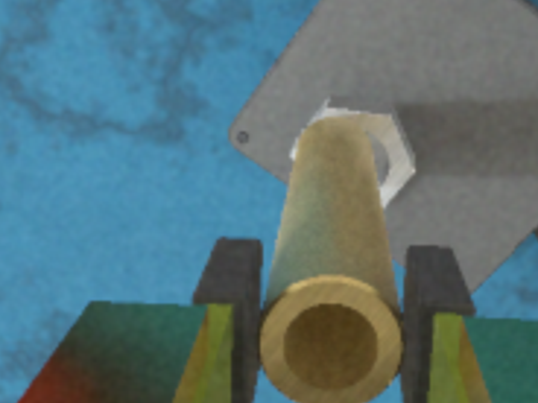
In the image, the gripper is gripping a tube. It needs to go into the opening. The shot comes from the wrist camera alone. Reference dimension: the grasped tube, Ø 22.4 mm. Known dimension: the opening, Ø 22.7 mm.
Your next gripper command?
Swing the tube's back end 4 degrees to the left and 7 degrees away from the viewer, pivoting on its tip. Shift the tube 6 mm to the right and 3 mm away from the viewer. Then slide it straight in.
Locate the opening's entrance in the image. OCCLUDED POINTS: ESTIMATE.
[352, 163]
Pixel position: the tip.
[334, 153]
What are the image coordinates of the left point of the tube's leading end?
[297, 146]
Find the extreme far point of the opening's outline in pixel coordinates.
[344, 197]
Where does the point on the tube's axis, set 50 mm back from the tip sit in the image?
[333, 209]
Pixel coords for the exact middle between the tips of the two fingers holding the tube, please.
[331, 307]
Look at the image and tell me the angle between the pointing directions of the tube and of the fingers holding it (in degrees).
0 degrees
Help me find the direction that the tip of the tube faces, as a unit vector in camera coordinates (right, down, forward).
[0.02, -0.24, 0.97]
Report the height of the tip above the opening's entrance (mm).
3 mm
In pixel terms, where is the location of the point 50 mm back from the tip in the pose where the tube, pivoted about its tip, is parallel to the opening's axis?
[315, 230]
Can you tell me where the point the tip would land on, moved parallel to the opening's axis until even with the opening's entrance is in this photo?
[335, 149]
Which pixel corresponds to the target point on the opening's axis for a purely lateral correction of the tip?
[351, 167]
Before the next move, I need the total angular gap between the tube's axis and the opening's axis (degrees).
8 degrees
